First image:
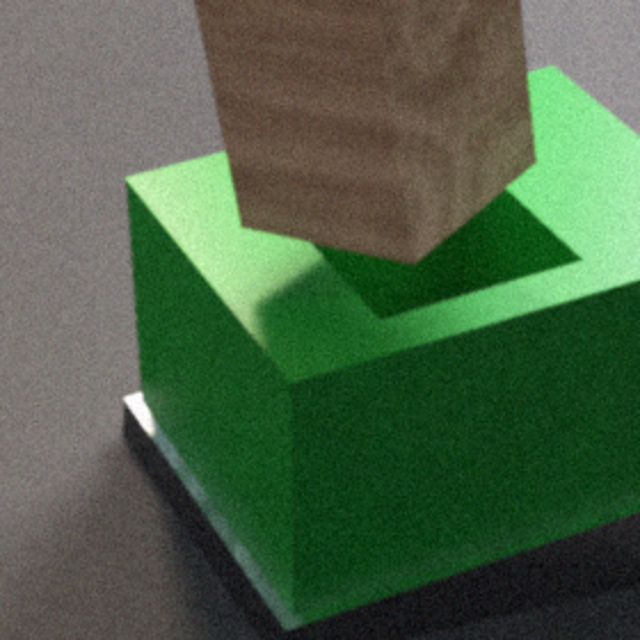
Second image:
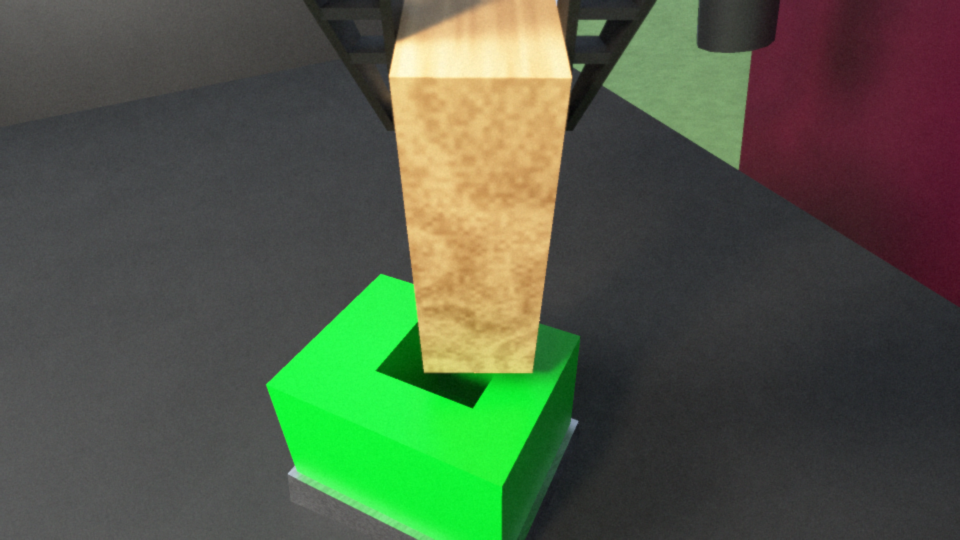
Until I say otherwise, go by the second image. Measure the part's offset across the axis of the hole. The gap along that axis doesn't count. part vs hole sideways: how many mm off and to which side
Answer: 7 mm, right

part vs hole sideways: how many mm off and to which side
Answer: 7 mm, right

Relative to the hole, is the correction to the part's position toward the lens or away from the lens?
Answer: Away from the lens

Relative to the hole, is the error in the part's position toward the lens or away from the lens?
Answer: Toward the lens

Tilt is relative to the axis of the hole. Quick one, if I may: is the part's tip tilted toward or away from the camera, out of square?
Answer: Away

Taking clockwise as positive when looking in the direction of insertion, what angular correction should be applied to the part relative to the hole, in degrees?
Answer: 26.7°

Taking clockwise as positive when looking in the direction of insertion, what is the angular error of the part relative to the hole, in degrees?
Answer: -26.7°
